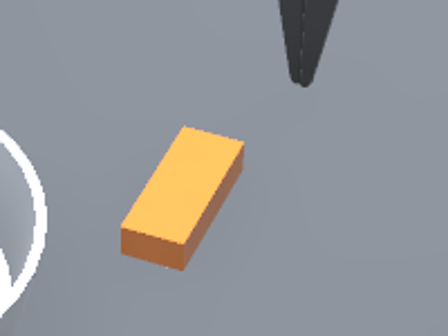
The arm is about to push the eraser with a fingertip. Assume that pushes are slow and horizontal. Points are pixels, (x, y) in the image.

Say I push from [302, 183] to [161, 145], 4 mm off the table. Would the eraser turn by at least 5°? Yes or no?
Yes
